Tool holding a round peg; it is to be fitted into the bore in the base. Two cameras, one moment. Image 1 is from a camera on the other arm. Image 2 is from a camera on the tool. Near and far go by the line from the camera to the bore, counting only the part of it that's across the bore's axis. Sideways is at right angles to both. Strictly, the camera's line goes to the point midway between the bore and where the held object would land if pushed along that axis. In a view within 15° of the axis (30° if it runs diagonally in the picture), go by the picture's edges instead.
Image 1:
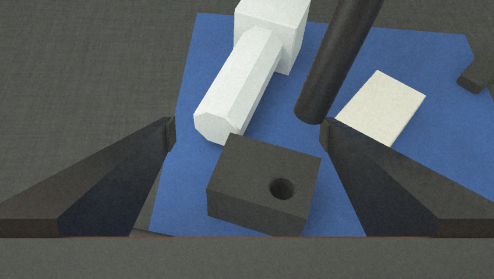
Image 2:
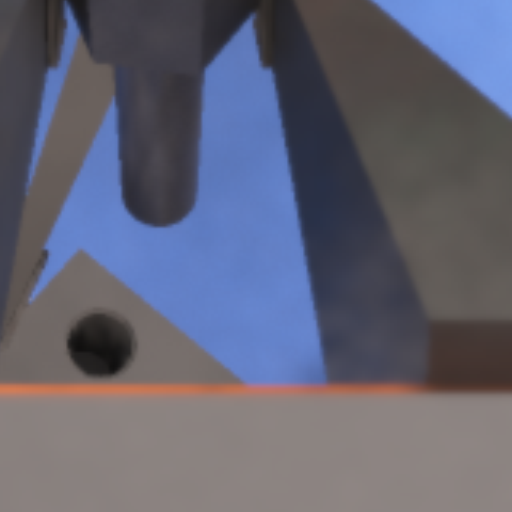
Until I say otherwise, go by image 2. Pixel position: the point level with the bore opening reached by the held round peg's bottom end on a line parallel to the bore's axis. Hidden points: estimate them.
(97, 326)

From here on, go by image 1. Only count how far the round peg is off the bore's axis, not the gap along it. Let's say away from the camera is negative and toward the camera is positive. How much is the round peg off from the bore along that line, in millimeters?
+2.0 mm

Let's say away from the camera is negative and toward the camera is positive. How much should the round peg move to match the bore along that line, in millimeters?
-2.0 mm

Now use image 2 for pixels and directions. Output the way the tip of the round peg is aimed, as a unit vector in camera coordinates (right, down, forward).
[0.00, 0.49, 0.87]

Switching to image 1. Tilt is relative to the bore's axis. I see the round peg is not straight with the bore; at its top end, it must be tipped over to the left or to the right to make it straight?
It must be tipped to the left.

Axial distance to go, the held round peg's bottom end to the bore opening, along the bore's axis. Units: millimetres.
58.7 mm

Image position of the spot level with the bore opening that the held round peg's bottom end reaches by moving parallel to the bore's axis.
(286, 192)

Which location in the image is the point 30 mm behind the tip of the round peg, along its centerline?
(342, 40)

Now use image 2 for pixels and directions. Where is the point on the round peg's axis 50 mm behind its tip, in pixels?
(159, 32)

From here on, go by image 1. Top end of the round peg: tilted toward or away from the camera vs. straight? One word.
away

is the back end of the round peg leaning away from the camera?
yes

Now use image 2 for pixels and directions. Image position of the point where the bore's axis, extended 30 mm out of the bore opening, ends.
(129, 282)

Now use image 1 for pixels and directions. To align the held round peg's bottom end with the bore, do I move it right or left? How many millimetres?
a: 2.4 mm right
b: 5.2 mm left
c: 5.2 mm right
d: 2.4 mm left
d

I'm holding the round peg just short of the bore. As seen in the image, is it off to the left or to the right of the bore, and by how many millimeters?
To the right, 2.4 mm

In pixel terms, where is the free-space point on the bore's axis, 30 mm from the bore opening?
(291, 152)

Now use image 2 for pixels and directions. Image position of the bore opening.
(100, 343)

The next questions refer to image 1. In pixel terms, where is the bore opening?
(282, 187)

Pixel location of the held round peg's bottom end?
(309, 113)

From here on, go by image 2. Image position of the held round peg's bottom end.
(159, 191)
